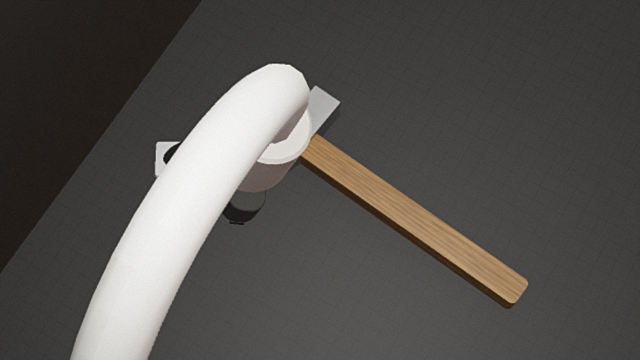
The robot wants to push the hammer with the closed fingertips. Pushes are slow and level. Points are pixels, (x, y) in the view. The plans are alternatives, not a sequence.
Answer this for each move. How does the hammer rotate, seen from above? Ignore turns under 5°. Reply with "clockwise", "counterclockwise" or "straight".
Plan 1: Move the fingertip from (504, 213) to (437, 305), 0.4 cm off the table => clockwise
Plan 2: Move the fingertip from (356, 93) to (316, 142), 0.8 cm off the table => straight
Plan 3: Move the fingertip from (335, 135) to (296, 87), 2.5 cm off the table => counterclockwise
